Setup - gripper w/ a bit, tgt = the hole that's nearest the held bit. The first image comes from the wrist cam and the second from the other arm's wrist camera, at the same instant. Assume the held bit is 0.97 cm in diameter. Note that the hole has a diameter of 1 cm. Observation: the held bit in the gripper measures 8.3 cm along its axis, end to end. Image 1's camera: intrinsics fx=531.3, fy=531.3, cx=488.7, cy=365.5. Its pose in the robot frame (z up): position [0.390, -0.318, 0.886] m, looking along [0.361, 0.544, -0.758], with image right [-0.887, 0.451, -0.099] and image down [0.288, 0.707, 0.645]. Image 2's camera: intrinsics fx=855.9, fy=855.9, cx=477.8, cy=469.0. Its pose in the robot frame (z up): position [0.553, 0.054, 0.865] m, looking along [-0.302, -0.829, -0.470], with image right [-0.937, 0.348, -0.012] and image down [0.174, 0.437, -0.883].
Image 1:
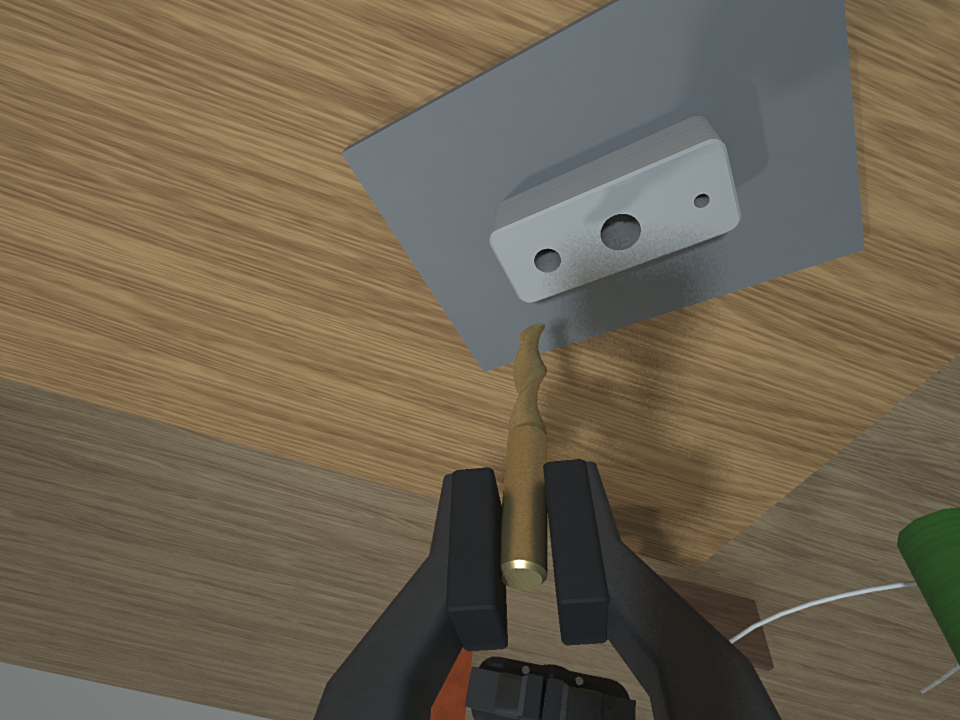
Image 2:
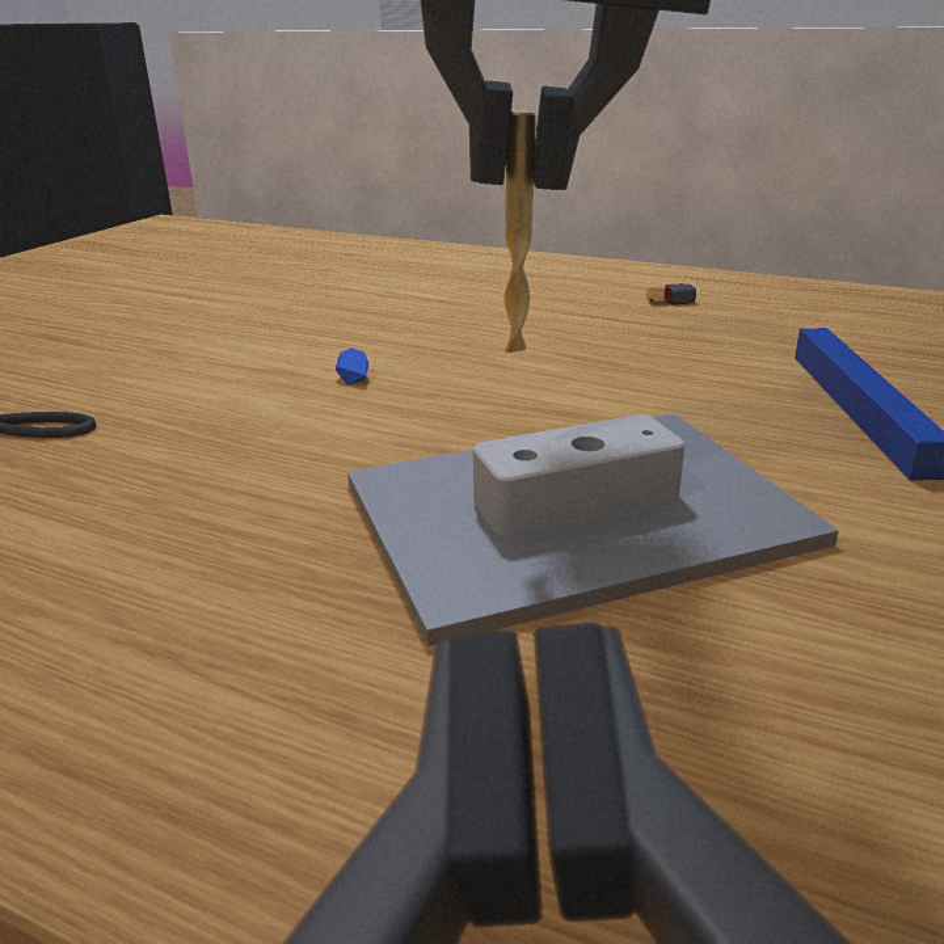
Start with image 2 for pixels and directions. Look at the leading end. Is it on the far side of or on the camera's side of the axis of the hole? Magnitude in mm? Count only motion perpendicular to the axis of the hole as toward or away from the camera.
0.0 mm
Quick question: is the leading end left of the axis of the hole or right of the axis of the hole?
Left
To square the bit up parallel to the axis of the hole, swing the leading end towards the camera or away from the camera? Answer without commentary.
Away
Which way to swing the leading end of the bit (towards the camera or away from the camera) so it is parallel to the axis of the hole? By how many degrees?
Away, 2°
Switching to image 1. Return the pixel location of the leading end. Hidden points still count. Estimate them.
(532, 331)
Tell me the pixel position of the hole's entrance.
(547, 260)
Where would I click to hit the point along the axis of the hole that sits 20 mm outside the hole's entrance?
(546, 289)
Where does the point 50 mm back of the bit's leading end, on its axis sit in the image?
(527, 449)
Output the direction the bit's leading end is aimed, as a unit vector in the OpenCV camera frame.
[0.09, -0.61, 0.78]
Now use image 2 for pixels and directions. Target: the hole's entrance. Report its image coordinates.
(525, 455)
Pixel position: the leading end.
(515, 350)
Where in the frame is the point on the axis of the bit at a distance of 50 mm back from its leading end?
(519, 213)
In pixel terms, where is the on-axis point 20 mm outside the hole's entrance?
(525, 409)
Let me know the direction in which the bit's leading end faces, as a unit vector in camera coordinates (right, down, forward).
[0.00, 0.90, 0.43]
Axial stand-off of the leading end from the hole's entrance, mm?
44.6 mm
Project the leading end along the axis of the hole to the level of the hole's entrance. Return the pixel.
(514, 455)
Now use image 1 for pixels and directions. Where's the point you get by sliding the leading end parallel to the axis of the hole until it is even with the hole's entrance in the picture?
(536, 260)
